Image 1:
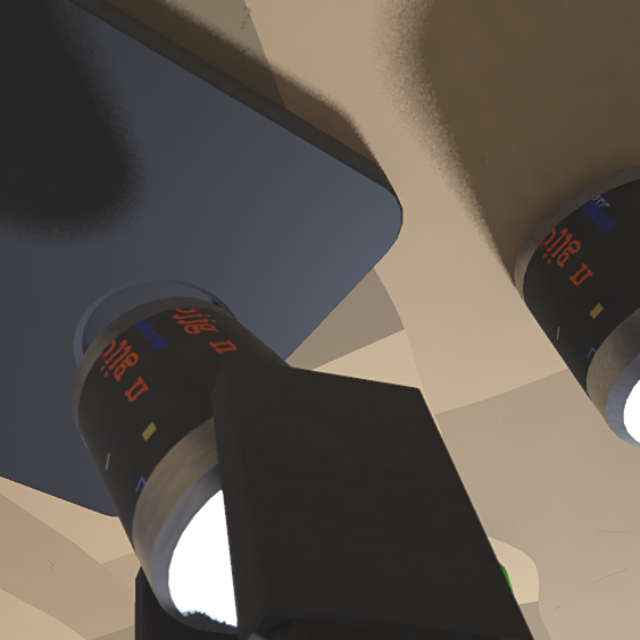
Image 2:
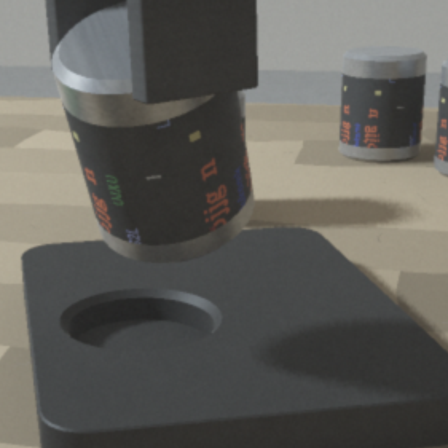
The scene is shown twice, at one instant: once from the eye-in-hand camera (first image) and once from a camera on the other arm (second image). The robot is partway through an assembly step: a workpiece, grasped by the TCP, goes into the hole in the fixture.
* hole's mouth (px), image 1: (157, 352)
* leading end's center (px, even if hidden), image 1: (160, 383)
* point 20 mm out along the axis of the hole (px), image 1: (155, 405)
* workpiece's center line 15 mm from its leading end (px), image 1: (189, 422)
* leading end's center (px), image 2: (177, 216)
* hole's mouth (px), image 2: (140, 317)
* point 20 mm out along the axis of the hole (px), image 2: (138, 245)
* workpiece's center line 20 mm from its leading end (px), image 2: (162, 148)
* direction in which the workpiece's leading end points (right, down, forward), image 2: [0.21, 0.73, 0.65]
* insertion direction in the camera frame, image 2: [0.03, 0.94, 0.34]
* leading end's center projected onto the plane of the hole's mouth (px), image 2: (178, 338)
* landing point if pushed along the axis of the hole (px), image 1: (162, 294)
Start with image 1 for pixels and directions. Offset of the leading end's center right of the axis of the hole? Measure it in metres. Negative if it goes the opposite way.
0.0010
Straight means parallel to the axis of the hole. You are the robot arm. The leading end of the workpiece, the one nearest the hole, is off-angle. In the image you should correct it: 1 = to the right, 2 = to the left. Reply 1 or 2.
1
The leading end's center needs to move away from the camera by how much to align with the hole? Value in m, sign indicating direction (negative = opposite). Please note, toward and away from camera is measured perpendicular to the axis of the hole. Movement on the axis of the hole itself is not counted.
0.0172
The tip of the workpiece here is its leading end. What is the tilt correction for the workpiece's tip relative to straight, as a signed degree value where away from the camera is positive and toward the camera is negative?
-11°
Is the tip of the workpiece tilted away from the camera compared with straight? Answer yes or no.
yes
